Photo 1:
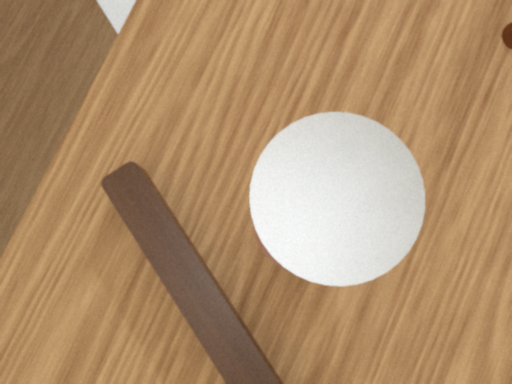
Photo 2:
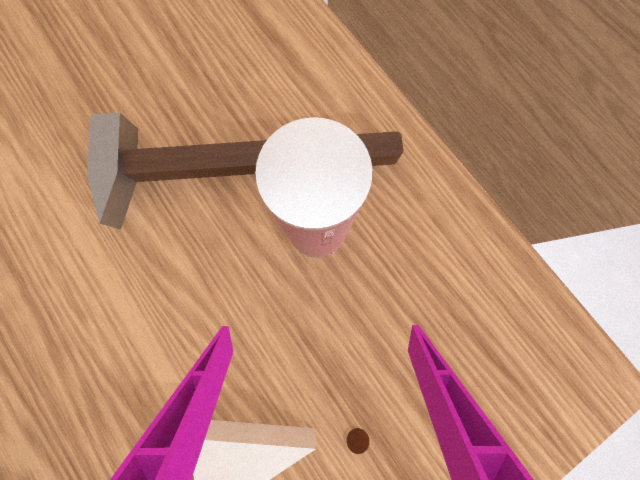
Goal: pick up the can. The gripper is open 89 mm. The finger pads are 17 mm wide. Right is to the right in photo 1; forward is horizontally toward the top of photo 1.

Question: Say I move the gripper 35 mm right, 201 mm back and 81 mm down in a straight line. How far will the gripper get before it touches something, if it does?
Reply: All the way
